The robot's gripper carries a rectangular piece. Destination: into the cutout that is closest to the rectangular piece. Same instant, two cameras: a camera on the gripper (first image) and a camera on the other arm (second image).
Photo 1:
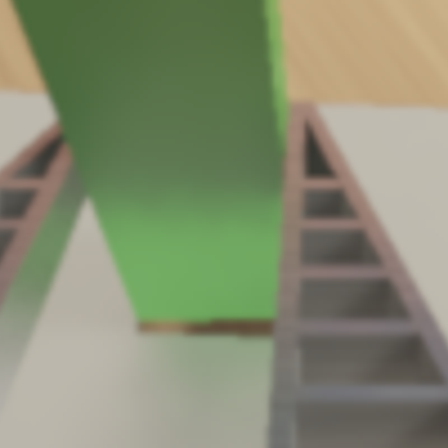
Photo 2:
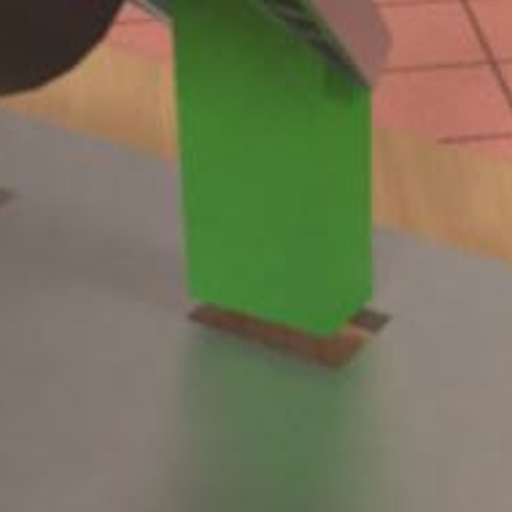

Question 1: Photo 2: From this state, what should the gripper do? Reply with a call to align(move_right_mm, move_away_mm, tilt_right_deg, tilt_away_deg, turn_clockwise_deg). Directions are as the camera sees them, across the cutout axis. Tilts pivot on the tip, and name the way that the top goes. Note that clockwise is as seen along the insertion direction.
align(0.8, -0.6, -2, -3, 3)
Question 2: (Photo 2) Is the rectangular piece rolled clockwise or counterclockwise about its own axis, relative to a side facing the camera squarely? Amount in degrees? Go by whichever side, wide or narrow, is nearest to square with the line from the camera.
clockwise, 32 degrees
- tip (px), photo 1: (219, 274)
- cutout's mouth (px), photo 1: (229, 281)
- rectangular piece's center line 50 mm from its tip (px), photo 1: (172, 65)
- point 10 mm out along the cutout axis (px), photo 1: (223, 254)
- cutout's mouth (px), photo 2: (289, 317)
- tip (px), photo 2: (281, 297)
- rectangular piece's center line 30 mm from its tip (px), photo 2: (273, 56)
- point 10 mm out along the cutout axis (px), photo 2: (285, 244)
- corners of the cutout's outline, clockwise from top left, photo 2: (183, 318), (245, 268), (394, 316), (337, 370)
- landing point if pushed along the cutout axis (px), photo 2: (282, 315)
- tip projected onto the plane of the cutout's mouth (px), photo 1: (221, 281)
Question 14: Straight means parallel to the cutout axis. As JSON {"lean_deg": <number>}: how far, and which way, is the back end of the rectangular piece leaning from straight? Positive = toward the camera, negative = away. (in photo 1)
{"lean_deg": -3}
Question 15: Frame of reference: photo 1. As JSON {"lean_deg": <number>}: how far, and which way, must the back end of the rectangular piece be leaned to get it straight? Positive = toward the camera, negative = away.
{"lean_deg": 3}
